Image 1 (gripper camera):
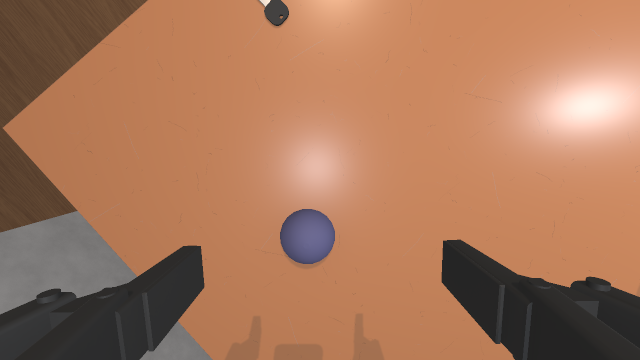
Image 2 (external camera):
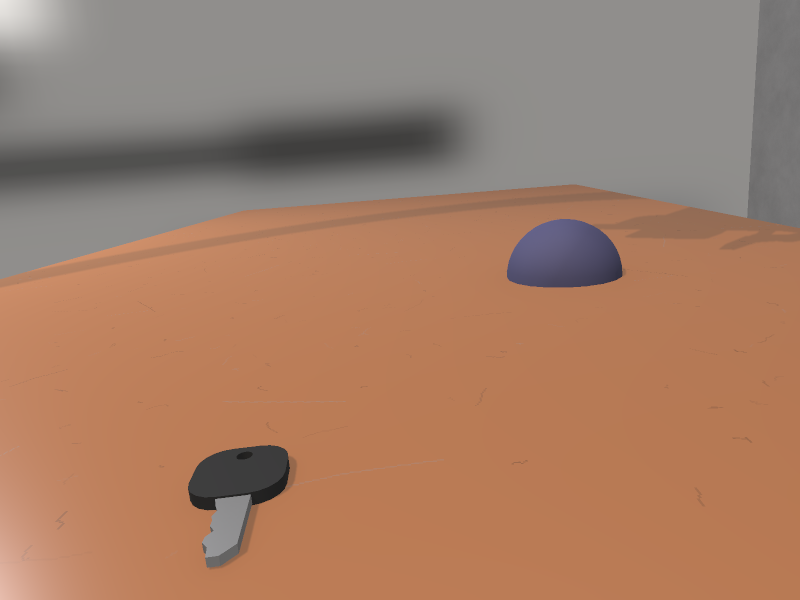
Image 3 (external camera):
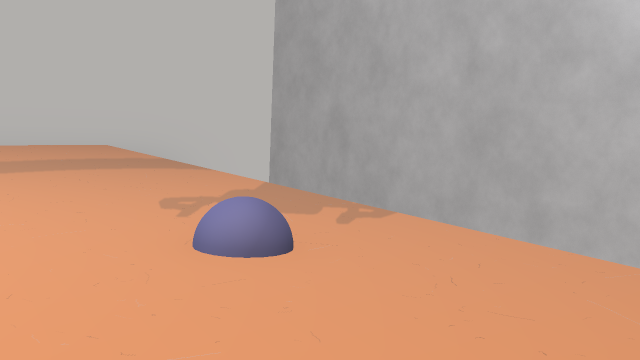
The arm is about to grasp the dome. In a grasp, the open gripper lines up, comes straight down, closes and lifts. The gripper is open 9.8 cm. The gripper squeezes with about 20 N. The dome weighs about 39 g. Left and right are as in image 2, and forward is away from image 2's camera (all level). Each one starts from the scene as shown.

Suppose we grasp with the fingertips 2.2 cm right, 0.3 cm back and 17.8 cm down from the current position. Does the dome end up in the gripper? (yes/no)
no

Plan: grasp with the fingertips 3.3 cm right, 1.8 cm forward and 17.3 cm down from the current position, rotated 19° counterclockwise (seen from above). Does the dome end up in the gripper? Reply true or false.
false

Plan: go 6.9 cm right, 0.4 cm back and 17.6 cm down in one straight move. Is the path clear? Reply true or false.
false
